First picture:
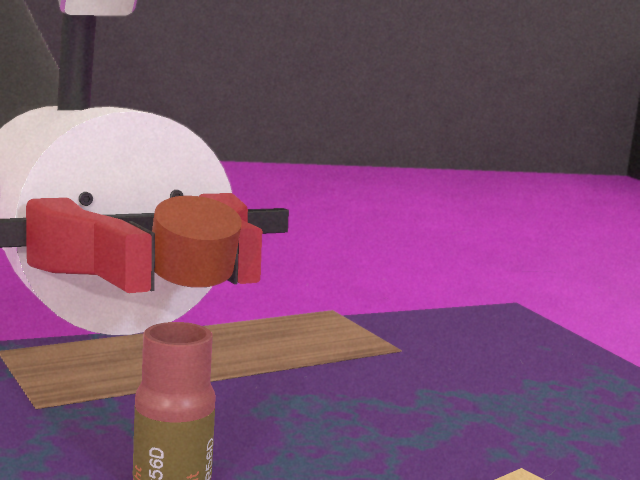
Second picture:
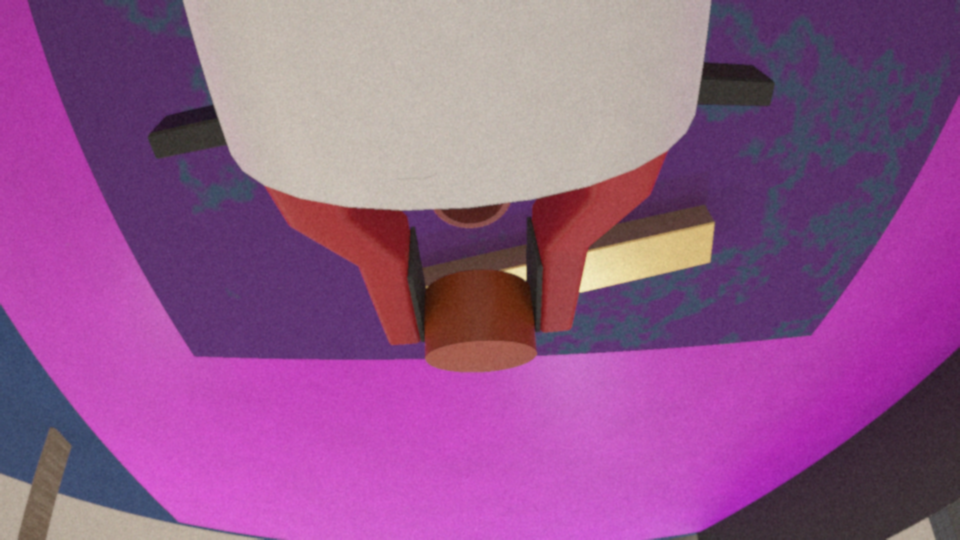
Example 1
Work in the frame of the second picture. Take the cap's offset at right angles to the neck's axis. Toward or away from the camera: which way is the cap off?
Away from the camera
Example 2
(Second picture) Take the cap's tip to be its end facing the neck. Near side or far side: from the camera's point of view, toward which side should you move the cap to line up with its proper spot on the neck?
Near side
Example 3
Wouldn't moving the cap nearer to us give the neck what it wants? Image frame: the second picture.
Yes
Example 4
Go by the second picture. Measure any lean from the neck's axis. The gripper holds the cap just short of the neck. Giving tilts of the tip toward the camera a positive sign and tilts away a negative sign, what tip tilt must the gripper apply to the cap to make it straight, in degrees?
-17.2°
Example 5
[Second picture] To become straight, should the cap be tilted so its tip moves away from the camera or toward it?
It should be tilted so its tip moves away from the camera.
